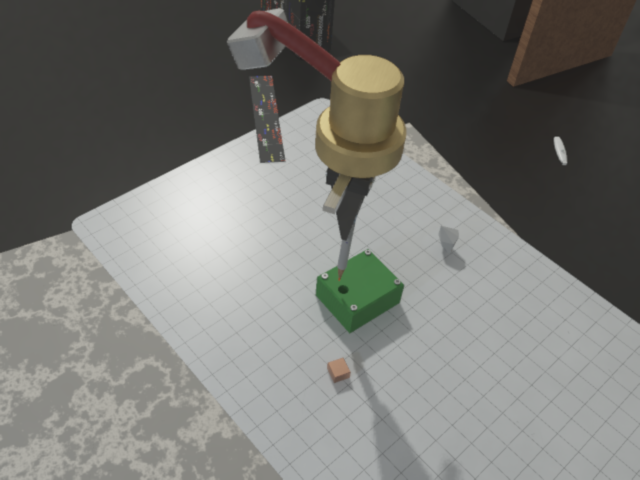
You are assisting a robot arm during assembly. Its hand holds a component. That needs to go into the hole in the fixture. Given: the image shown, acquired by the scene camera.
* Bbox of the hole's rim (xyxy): [337, 285, 348, 293]
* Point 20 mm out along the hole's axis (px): (345, 276)
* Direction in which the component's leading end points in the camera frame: [-0.11, 0.70, 0.70]
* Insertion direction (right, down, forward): [-0.06, 0.66, 0.75]
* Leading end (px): (339, 280)

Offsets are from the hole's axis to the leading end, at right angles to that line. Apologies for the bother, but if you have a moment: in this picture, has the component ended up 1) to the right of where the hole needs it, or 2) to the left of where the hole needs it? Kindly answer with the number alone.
2

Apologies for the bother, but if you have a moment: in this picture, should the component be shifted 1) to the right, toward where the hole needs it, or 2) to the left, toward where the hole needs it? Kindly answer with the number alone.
1
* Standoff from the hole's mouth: 11.5 mm
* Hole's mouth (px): (343, 289)
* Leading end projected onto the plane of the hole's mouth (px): (338, 288)

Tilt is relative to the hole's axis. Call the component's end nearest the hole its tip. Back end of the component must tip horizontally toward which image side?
Left

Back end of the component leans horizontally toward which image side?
Right
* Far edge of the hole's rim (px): (343, 285)
